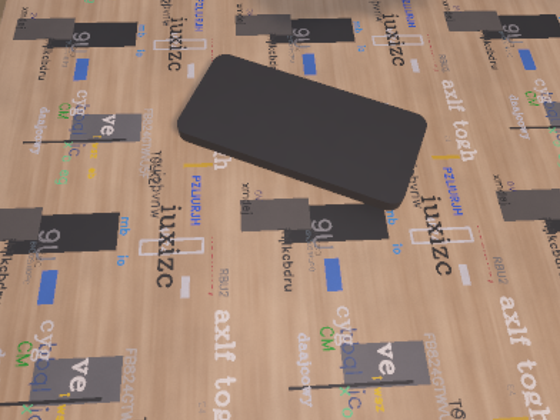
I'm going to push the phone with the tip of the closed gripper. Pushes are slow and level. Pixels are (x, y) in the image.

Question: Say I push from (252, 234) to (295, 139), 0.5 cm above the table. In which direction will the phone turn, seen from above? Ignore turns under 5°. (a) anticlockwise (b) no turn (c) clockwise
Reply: b
